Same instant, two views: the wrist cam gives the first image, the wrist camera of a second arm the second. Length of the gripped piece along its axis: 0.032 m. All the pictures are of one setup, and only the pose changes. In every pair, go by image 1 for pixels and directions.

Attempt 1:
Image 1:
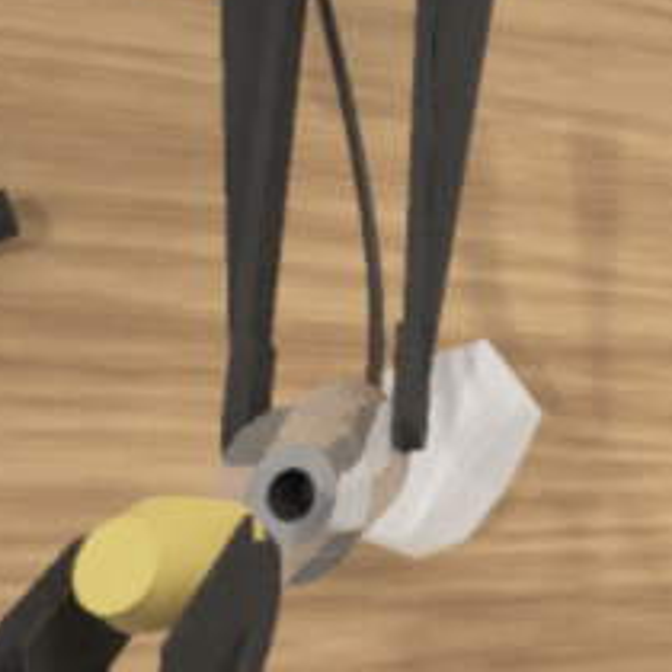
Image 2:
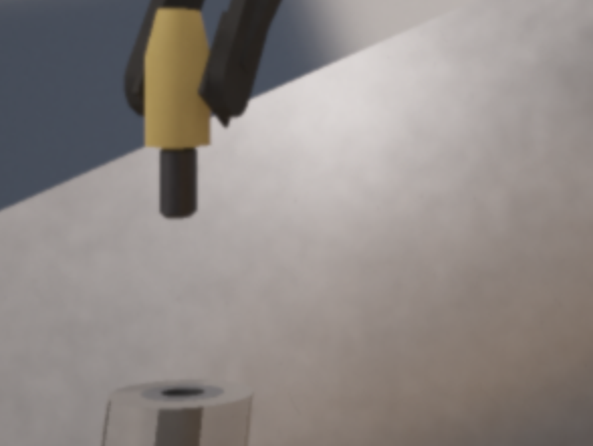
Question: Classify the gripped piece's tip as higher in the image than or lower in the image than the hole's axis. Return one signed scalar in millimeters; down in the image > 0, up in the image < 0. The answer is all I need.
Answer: 0
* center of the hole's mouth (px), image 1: (291, 494)

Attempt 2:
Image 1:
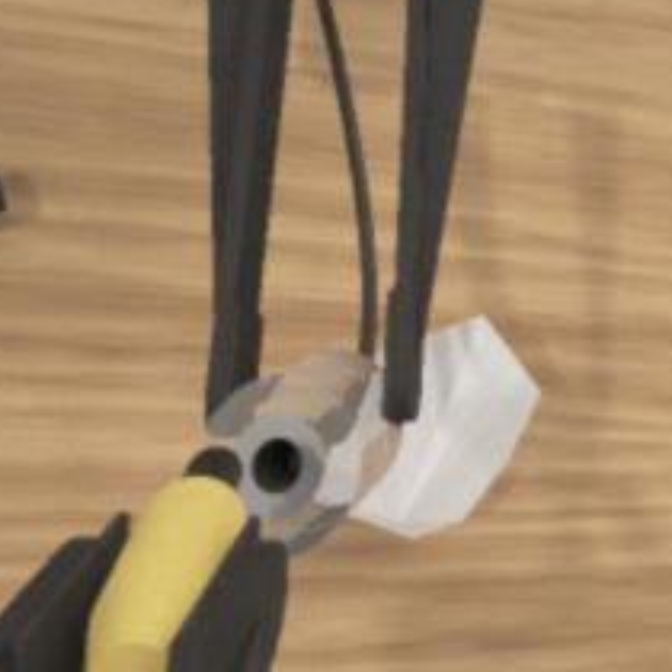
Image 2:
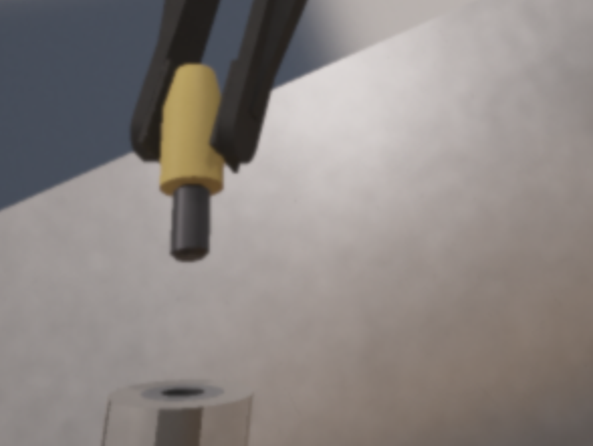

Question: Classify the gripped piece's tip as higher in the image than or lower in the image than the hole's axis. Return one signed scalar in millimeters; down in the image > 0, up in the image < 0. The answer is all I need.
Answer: -4
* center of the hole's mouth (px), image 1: (277, 465)

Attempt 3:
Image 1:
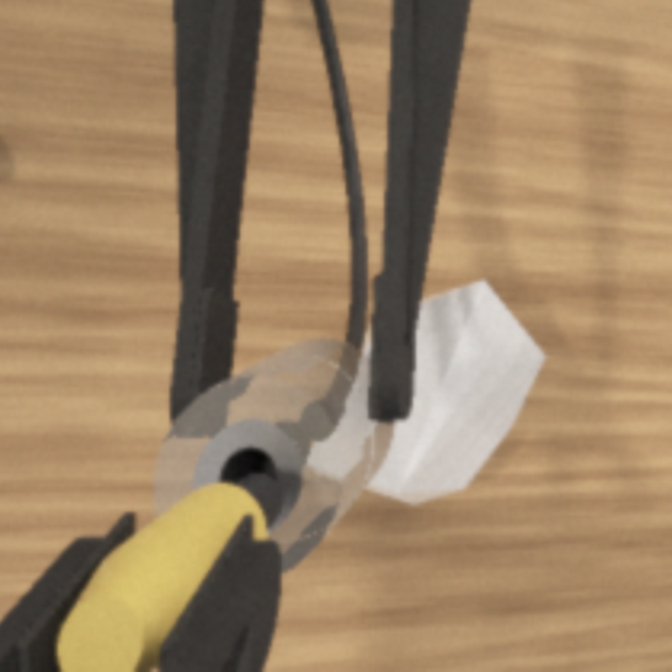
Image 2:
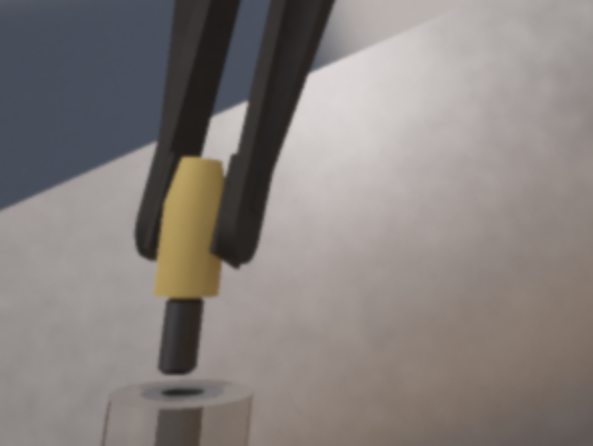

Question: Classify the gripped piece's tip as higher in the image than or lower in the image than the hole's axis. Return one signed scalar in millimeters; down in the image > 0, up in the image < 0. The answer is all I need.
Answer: 1
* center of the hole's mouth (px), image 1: (248, 478)
